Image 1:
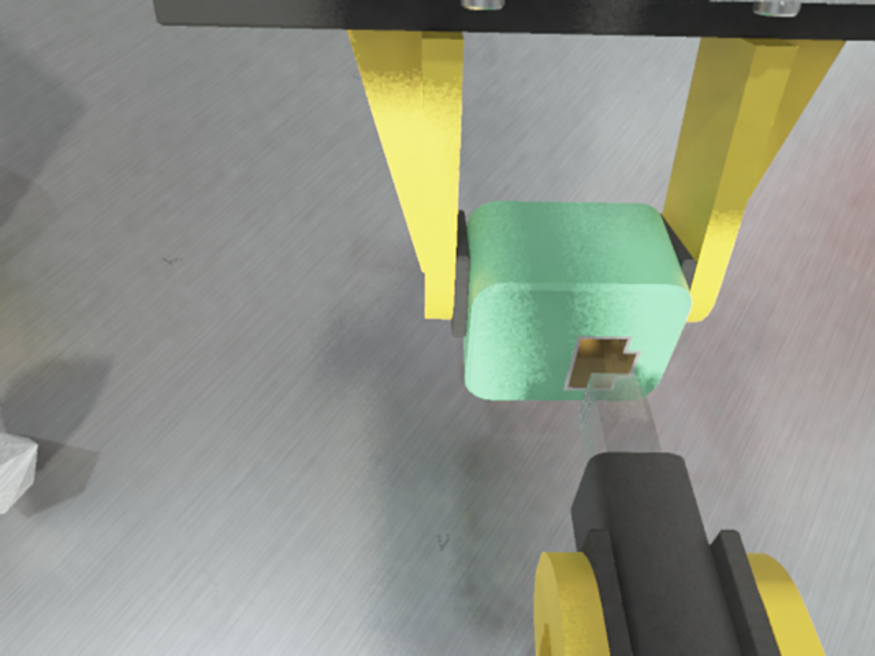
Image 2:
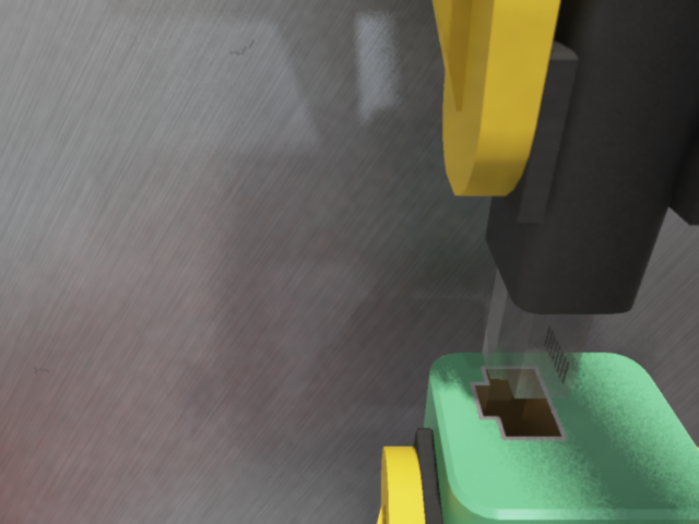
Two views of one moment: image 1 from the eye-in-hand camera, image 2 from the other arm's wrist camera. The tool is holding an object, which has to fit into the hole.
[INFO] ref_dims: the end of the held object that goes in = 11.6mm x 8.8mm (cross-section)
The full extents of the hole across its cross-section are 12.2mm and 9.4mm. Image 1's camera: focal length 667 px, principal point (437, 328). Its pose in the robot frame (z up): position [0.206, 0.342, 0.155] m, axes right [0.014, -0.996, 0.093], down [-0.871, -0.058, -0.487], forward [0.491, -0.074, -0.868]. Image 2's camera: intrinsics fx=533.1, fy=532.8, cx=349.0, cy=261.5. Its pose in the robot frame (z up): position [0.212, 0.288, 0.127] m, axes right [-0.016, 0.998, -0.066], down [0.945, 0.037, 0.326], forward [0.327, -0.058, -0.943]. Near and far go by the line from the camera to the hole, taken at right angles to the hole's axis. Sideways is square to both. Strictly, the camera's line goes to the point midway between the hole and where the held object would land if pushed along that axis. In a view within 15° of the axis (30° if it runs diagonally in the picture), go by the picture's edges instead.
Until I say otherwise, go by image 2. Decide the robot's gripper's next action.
It's lined up and straight, so push it straight in.
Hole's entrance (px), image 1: (596, 364)
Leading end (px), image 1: (604, 396)
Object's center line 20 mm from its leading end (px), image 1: (630, 517)
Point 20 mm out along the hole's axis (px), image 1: (620, 474)
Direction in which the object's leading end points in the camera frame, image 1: [0.00, -0.74, 0.68]
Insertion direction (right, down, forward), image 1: [-0.01, -0.73, 0.68]
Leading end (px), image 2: (527, 366)
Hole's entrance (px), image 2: (520, 400)
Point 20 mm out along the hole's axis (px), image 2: (550, 281)
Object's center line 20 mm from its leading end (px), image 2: (560, 234)
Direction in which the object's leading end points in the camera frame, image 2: [0.00, 0.85, 0.53]
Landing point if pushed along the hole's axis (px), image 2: (519, 400)
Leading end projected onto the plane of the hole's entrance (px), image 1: (597, 364)
